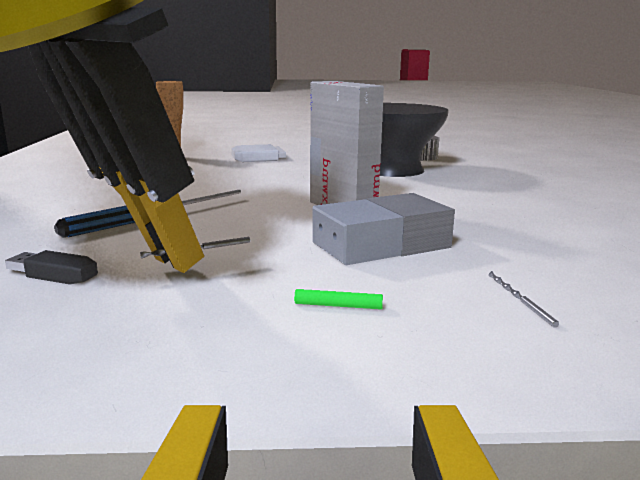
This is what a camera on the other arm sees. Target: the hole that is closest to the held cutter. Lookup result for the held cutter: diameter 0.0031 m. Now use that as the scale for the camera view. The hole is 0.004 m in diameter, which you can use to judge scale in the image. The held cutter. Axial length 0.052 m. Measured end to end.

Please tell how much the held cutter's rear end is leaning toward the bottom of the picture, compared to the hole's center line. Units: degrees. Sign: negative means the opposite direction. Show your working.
Leading end at (249, 239)
50 mm back along its center line: (144, 254)
If it were straight, that would be at (144, 254)
The difference has a component of 0.0 px toward the top of the picture
At about 2.21 px/mm, that's 0.0 / 2.21 = 0.0 mm
Its rear end leans asin(0.0 / 50) = 0° that way
So: 0

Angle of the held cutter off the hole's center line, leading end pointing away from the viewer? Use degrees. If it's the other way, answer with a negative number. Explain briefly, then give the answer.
If it were straight, the held cutter would be seen about 72° from end-on
It's seen about 72° from end-on
Its rear end leans 72 - 72 = 0°
So: 0
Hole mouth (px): (320, 227)
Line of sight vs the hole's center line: 65°
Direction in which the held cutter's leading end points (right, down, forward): [0.90, -0.14, 0.42]
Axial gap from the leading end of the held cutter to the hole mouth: 39.1 mm
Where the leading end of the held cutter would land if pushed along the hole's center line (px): (321, 229)
